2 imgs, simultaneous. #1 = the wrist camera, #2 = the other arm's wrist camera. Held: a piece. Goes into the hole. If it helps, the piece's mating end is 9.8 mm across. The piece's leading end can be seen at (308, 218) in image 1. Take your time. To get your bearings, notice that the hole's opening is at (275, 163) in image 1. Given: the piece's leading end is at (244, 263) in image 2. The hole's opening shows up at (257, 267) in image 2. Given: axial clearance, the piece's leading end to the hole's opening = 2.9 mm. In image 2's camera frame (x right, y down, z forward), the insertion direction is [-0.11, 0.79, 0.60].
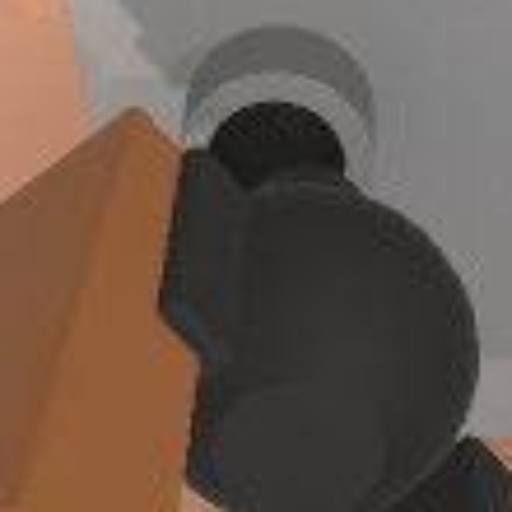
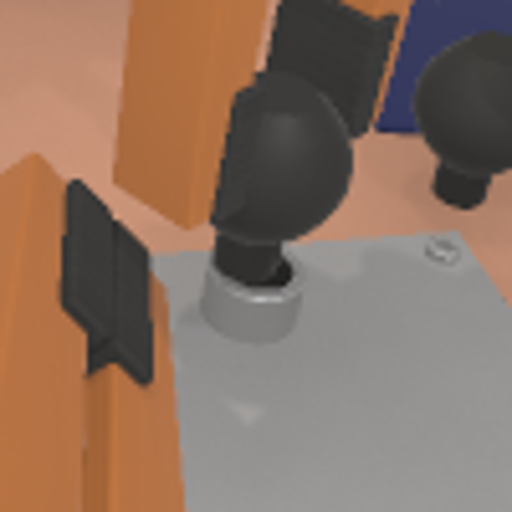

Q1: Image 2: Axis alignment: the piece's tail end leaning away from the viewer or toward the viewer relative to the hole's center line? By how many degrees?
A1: 0°
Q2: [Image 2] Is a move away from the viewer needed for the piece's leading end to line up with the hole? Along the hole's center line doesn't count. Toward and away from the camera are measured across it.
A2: Yes
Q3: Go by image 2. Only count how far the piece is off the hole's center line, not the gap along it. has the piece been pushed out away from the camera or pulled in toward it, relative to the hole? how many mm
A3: pulled in toward the camera, 3.5 mm
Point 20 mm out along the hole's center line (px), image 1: (264, 302)
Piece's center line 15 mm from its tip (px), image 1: (303, 325)
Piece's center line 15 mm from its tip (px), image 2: (261, 181)
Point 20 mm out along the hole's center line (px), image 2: (281, 159)
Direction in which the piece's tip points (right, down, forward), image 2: [-0.11, 0.79, 0.61]
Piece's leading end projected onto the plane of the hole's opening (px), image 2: (240, 278)
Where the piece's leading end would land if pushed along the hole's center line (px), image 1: (309, 200)
